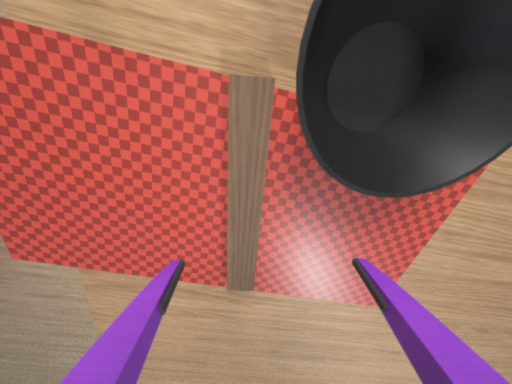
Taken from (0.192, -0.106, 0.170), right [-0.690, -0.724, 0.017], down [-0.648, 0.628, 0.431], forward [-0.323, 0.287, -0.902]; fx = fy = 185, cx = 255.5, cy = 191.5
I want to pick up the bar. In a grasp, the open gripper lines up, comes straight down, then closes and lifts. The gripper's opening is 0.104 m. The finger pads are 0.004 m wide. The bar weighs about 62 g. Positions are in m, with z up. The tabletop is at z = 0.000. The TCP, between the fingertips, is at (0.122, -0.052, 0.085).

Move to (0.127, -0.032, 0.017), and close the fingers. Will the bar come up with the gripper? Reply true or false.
false
